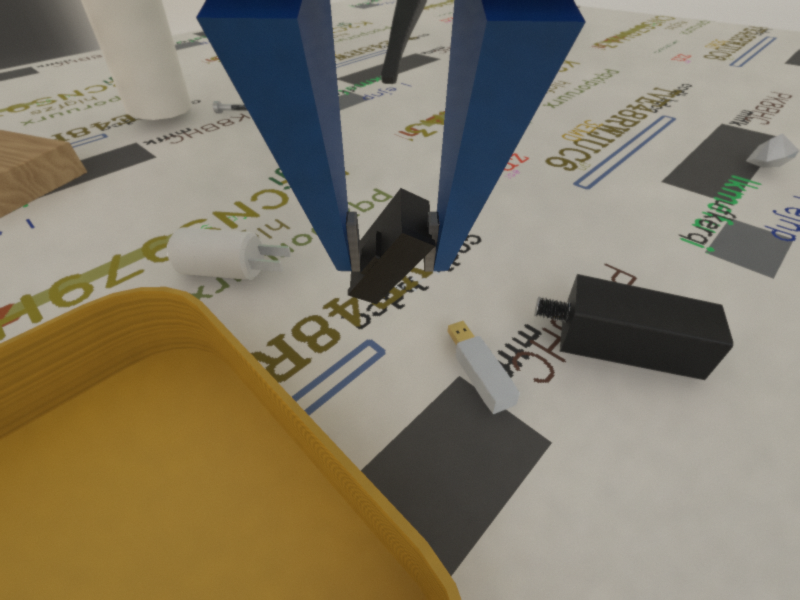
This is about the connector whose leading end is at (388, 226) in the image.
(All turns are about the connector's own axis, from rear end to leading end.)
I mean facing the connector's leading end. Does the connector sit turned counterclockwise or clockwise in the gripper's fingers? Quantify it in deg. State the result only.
30 degrees counterclockwise
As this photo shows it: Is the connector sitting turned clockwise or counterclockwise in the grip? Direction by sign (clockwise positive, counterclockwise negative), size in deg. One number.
30
